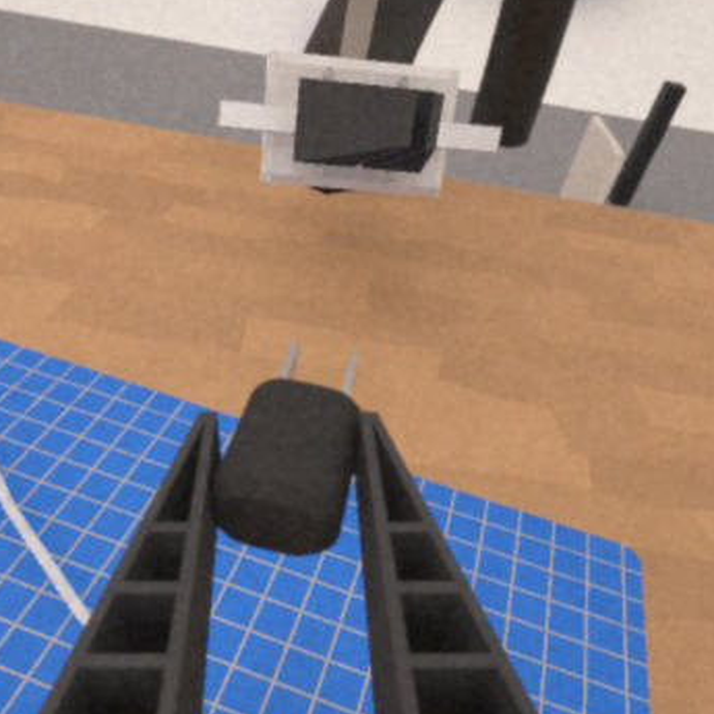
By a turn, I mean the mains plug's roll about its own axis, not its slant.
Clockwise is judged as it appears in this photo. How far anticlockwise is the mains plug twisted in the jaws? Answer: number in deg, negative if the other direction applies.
-5.7
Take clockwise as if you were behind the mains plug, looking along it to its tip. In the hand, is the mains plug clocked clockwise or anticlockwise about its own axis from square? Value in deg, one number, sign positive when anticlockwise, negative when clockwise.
-5.7
